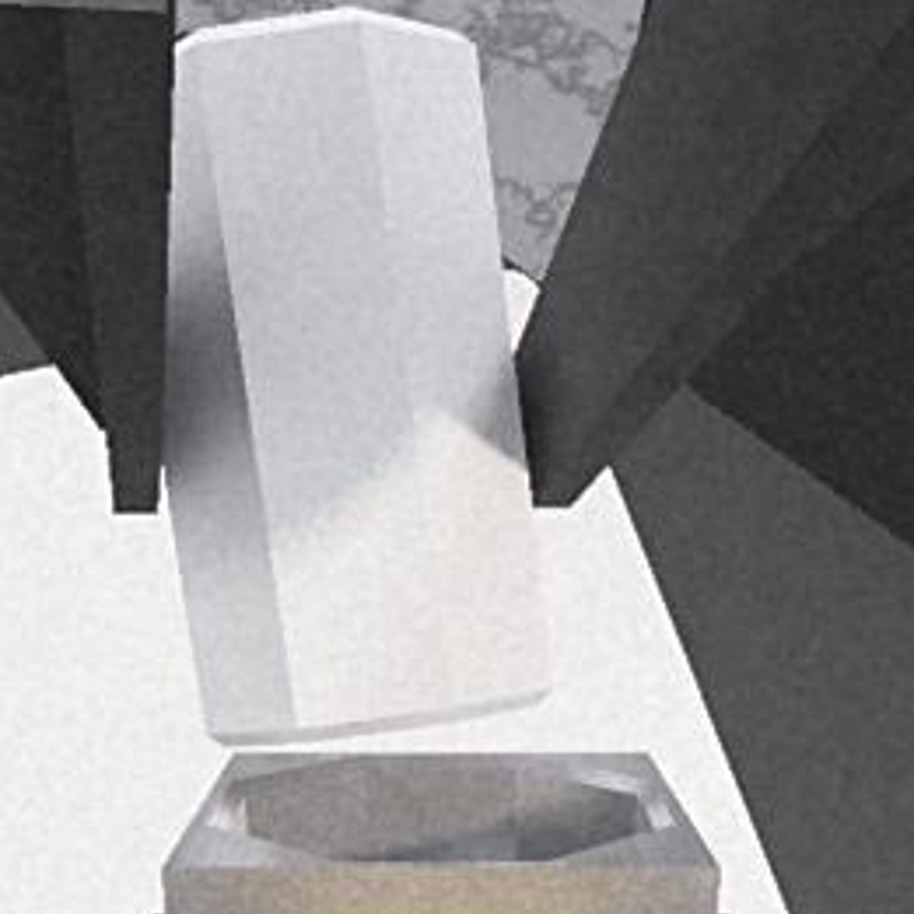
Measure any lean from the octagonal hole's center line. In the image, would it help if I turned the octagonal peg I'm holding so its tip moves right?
No
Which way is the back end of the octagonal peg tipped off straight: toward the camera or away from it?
The back end is tipped away from the camera.
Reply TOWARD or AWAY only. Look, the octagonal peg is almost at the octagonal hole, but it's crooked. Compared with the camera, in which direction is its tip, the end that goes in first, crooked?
TOWARD
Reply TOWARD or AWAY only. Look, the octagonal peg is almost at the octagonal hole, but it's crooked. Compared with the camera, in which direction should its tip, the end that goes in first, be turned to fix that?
AWAY
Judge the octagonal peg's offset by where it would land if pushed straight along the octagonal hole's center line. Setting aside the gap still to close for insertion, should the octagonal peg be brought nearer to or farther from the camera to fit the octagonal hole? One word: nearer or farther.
nearer
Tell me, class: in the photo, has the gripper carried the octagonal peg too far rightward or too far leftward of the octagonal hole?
It has carried it too far leftward.
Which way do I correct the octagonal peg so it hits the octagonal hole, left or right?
right
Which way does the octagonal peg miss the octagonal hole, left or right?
left
